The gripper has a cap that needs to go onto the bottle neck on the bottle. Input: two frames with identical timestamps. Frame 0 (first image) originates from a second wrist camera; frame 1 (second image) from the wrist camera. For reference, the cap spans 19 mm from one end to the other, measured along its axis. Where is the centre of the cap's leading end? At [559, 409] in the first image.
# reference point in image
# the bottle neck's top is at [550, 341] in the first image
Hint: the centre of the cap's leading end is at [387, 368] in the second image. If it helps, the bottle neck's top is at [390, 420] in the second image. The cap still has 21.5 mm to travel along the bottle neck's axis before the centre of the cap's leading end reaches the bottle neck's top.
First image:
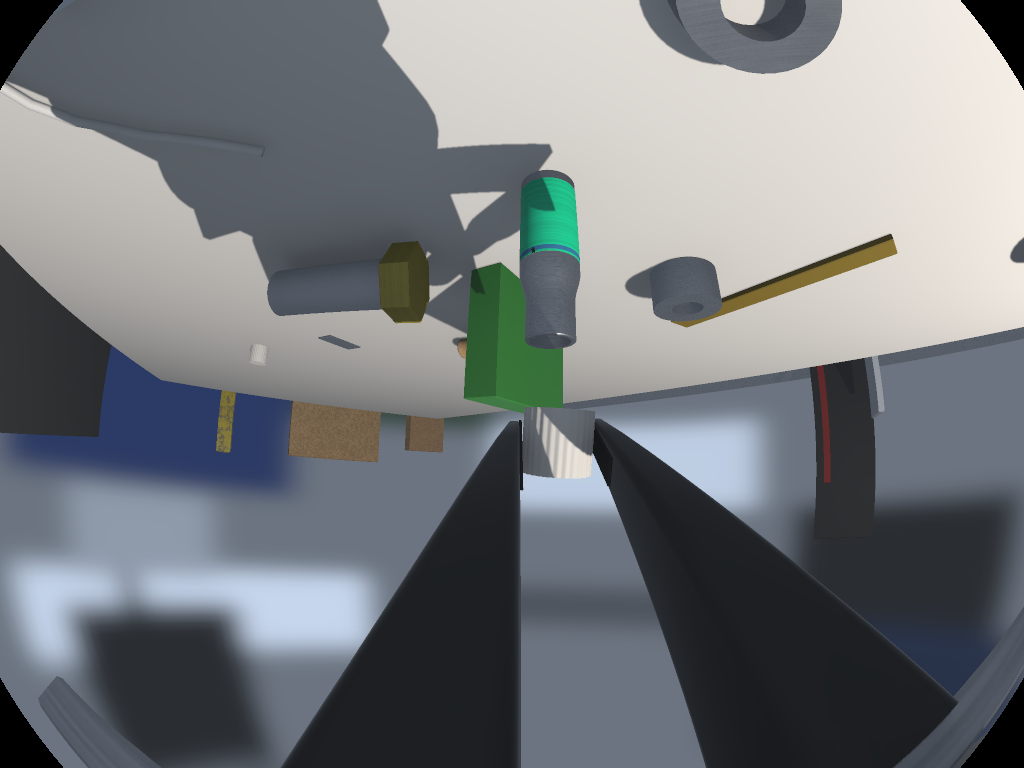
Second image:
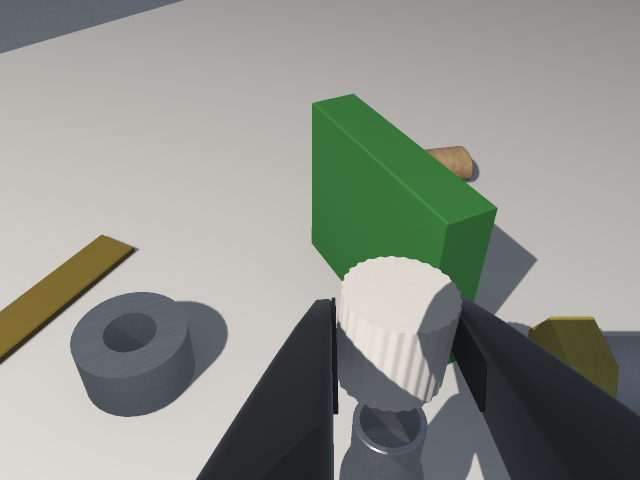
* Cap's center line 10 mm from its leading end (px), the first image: [557, 444]
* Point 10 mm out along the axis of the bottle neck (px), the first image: [550, 373]
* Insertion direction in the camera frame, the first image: [0.03, -0.98, 0.19]
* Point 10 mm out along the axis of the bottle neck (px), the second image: [394, 392]
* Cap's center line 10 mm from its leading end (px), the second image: [394, 329]
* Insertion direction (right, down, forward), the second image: [-0.01, 0.77, 0.64]
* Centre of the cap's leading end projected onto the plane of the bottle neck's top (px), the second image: [379, 432]
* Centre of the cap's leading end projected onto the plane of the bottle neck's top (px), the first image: [559, 339]
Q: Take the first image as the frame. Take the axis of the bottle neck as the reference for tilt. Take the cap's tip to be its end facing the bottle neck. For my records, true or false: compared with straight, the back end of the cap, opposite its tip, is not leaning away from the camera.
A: False
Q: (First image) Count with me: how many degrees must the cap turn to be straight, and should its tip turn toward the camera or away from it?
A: 5 degrees, away from the camera.
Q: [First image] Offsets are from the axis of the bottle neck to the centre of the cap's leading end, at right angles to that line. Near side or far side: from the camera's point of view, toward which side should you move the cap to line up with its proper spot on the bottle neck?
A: Far side
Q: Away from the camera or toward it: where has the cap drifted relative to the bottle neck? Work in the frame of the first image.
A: Toward it
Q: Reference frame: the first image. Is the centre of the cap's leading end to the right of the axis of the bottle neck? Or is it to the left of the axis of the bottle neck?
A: Right
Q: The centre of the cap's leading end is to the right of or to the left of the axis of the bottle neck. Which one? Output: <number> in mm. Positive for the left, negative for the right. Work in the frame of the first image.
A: -2.9
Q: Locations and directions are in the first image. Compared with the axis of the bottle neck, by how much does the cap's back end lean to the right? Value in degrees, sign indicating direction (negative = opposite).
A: -3
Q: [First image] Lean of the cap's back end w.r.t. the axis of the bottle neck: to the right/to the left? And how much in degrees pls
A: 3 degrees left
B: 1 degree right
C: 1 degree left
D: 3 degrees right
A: A
